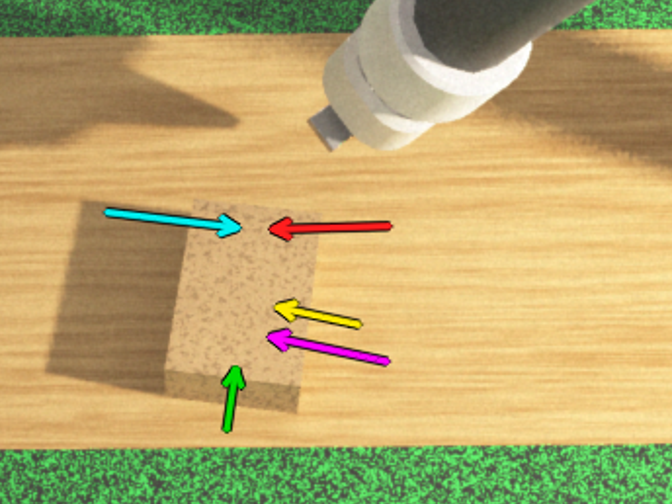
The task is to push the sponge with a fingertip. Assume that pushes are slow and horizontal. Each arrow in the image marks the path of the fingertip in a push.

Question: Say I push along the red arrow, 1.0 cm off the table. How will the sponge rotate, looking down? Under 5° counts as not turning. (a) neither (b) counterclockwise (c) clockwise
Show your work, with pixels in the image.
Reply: The push goes from (388, 226) to (273, 229).
In the image, it goes mostly left.
The center of mass is at (244, 304).
The push's line passes above the center of mass.
Pushing left, above the center of mass, turns it counterclockwise.
Answer: b
